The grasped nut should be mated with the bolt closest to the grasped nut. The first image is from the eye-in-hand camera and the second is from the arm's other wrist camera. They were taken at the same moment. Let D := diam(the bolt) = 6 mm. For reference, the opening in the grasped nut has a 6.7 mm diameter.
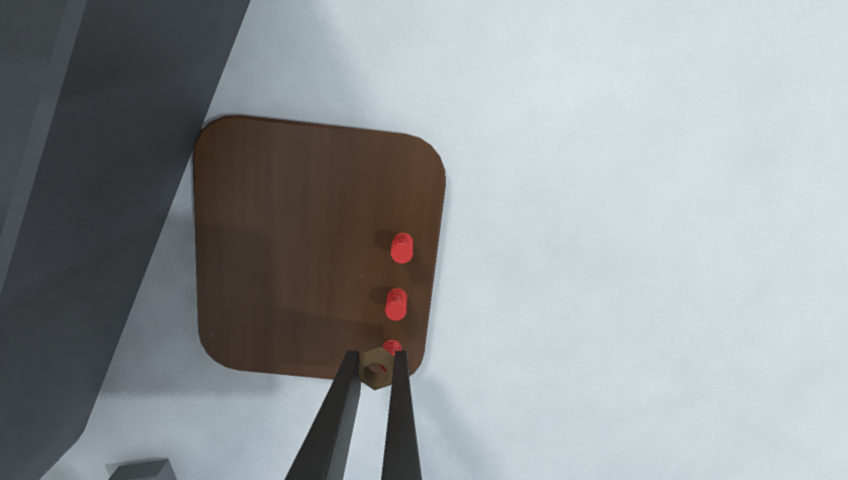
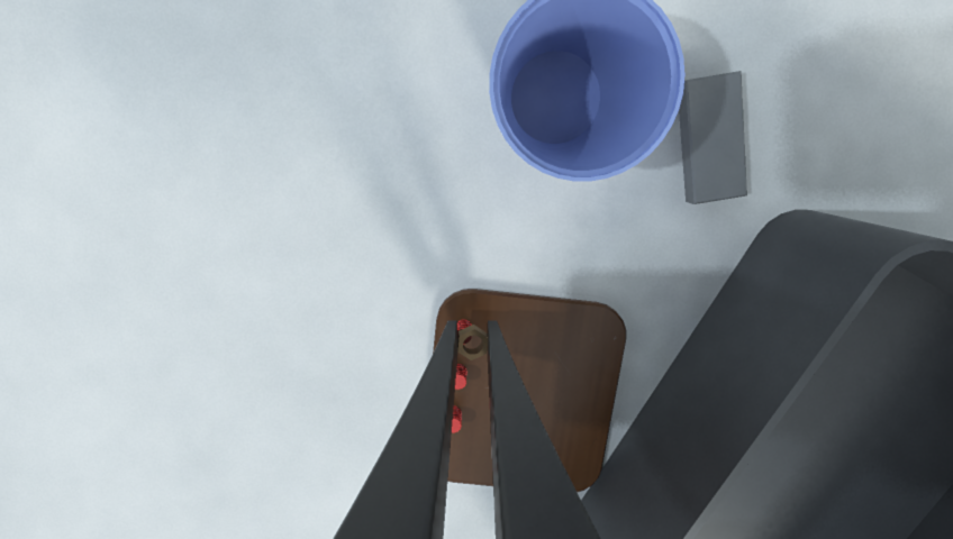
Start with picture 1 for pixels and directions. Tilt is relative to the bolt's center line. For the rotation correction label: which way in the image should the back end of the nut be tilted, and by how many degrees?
Right, 5°

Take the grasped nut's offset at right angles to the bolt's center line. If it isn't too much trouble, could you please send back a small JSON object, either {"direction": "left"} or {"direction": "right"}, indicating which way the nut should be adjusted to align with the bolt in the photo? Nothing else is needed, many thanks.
{"direction": "right"}
